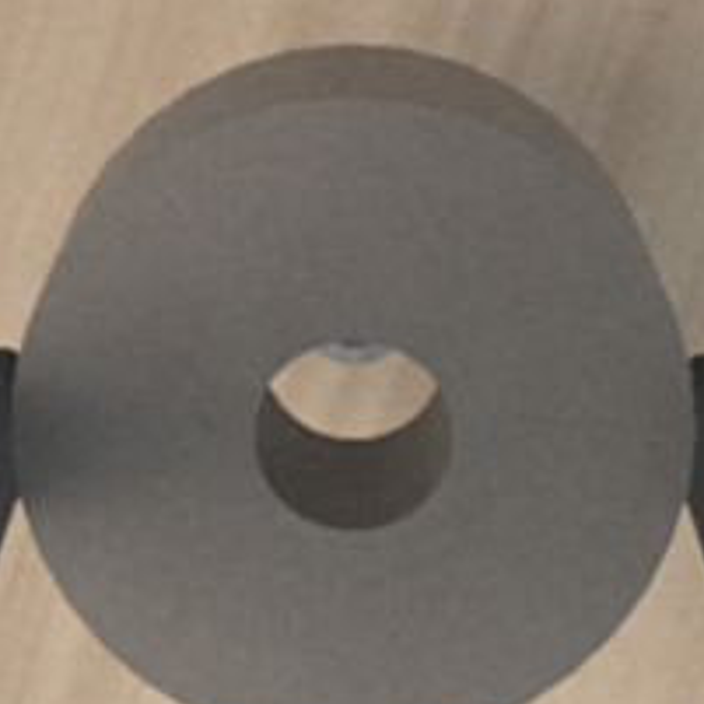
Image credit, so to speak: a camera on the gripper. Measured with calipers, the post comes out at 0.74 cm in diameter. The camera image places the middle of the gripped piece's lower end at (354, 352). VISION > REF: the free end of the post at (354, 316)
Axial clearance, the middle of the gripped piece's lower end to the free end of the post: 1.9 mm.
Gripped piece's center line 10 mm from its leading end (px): (353, 398)
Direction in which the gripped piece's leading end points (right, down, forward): [-0.01, -0.33, 0.94]
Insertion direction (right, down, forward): [0.00, -0.33, 0.94]
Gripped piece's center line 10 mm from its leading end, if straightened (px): (353, 398)
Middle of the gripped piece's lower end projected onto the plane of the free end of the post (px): (354, 344)
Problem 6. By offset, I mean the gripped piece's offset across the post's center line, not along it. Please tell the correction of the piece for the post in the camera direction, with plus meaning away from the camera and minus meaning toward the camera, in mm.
-1.8 mm
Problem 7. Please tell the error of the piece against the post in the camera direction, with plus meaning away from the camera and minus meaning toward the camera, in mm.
+1.8 mm
